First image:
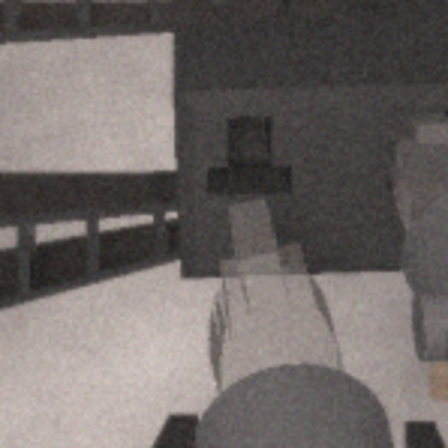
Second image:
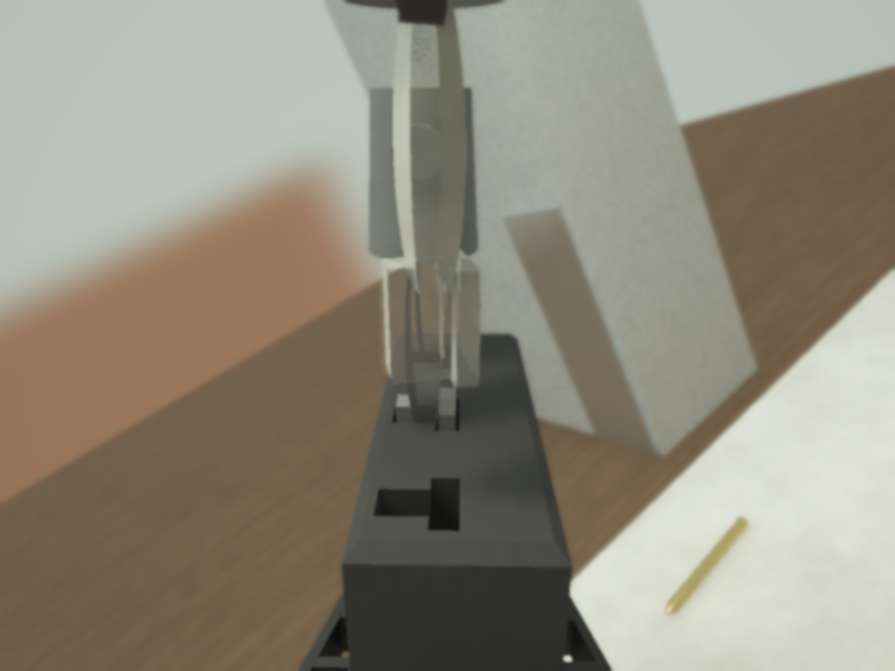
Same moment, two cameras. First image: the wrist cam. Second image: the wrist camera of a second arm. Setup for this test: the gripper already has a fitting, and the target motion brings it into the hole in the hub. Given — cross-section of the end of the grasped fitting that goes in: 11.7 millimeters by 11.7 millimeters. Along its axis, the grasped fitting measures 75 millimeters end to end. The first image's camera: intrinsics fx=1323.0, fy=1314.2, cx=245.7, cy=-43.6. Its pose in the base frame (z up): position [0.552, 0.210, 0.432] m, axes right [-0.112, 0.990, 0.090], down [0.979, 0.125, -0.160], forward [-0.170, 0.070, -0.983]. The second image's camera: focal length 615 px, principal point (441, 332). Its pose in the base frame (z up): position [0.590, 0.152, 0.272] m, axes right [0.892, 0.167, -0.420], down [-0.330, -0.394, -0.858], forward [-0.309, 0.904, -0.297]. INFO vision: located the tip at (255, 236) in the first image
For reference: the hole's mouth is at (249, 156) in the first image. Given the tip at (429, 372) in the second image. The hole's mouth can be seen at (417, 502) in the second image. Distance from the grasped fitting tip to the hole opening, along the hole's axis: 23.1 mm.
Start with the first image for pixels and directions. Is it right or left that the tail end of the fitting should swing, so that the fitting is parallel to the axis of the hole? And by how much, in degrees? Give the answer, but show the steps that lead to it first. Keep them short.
Tip at (255, 236)
30 mm back along its center line: (275, 353)
If it were straight, that would be at (275, 353)
The difference has a component of 0.5 px right
At about 8.33 px/mm, that's 0.5 / 8.33 = 0.1 mm
Its tail end leans asin(0.1 / 30) = 0° that way
=> 0 deg
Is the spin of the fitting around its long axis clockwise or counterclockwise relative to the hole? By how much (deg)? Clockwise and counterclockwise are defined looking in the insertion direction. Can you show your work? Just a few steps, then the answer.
Across its tip, its midline runs from (217, 245) to (293, 227)
Matched to the hole, that would run from (216, 238) to (294, 235)
So it's rolled about 13° counterclockwise
=> Counterclockwise, 13 deg
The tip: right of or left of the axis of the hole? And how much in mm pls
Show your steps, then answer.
Tip at (255, 236), hole at (249, 156)
Gap along the axis ≈ 23.1 mm
Pushed straight in, it lands at (244, 168)
Its miss has a component of 7.0 px left
Scale that way ≈ 6.31 px/mm
Offset = 7.0 / 6.31 = 1.1 mm
=> Left, 1.1 mm
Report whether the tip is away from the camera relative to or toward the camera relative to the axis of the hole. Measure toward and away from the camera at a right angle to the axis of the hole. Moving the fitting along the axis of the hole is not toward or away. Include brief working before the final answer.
The first image: tip at (255, 236), hole at (249, 156)
The second image: tip at (429, 372), hole at (417, 502)
Let g be the gap along the axis, d the offset away from the first image's camera, and s the offset to the right in the first image
s ≈ -1.1 mm
In the first image it looks 11.4 mm out along the axis: 0.41 g + 0.91 d + 0.01 s = 11.4
In the second image it looks 18.0 mm out along the axis: 0.8 g + 0.05 d + 0.6 s = 18.0
Solving: g = 23.2 mm, d = 2.1 mm
=> Away
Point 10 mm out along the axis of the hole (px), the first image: (254, 182)
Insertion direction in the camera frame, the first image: [-0.07, -0.26, 0.96]
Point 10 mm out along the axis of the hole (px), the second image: (416, 448)
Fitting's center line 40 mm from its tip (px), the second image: (425, 71)
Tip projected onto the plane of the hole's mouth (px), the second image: (431, 505)
